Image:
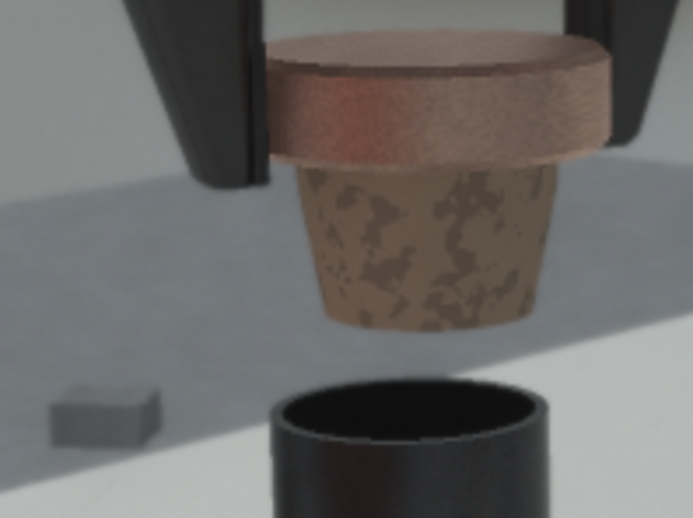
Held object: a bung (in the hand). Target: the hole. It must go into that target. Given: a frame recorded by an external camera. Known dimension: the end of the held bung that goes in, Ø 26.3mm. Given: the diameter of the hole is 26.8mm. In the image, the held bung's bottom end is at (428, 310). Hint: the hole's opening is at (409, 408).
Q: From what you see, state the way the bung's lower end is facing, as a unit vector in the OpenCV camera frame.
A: [0.01, 0.97, 0.24]

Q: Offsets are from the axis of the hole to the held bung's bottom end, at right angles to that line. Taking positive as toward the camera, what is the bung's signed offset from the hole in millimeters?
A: +5.6 mm

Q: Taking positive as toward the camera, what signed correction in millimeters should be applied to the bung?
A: -5.6 mm

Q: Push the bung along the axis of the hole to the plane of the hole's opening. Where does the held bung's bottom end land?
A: (431, 421)

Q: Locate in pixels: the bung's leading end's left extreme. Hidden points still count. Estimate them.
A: (324, 311)

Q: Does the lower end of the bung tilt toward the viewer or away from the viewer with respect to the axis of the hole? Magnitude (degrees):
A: 0.3° toward

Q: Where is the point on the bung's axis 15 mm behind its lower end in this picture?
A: (426, 164)

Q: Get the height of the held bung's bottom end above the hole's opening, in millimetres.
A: 11.6

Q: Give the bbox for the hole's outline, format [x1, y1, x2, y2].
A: [281, 379, 536, 440]

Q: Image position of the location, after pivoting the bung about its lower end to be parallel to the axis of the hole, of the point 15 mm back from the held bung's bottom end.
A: (425, 164)

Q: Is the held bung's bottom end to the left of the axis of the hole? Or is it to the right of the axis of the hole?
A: right

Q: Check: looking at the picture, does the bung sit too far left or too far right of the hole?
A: Too far right
